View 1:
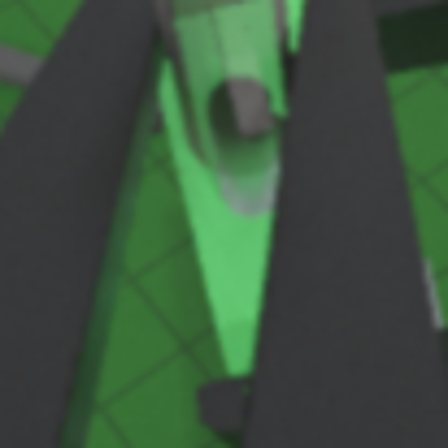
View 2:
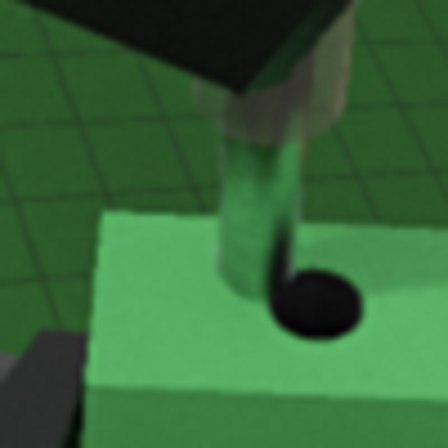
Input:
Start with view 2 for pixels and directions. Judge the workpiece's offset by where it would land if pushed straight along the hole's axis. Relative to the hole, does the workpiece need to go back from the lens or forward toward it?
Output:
Forward toward the lens, 1.2 mm.
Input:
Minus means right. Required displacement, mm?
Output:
-3.8 mm
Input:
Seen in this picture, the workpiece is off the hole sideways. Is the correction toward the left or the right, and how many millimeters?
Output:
Toward the right, 3.8 mm
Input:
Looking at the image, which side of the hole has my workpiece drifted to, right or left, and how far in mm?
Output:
Left, 3.8 mm
